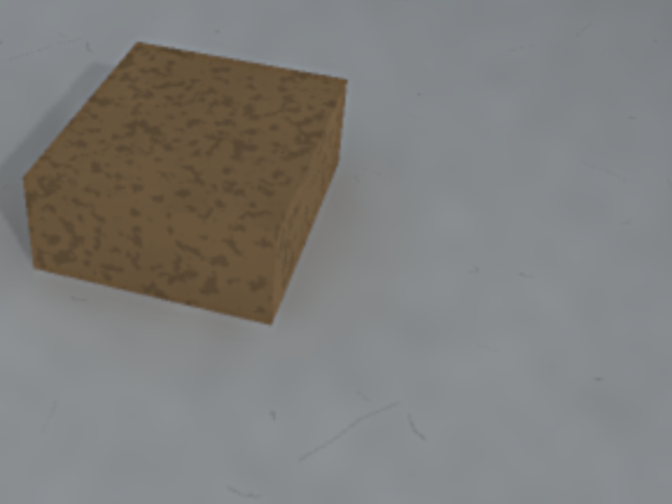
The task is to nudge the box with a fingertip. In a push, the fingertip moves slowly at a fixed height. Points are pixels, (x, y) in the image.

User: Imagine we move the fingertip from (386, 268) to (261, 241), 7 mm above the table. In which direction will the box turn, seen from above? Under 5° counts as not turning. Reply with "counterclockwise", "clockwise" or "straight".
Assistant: clockwise
